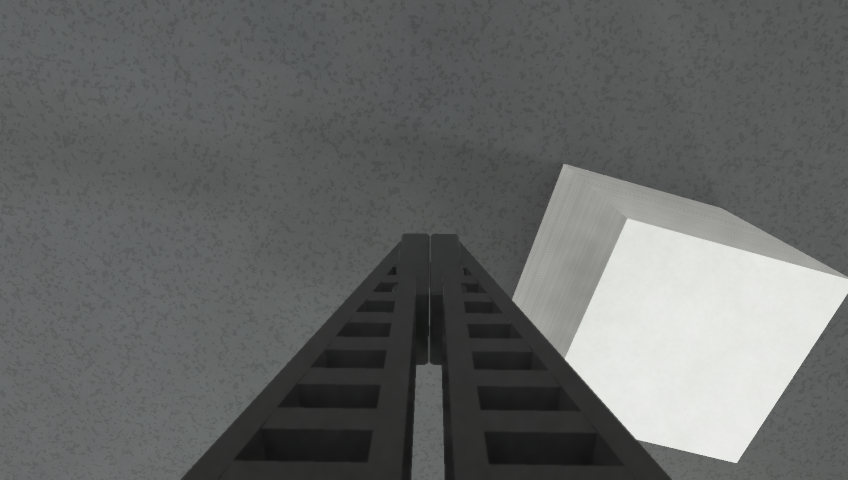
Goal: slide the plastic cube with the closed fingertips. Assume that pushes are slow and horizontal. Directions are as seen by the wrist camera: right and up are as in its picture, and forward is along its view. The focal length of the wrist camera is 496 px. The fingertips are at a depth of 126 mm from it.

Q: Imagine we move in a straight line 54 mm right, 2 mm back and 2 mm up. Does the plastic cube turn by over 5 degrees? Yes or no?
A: Yes
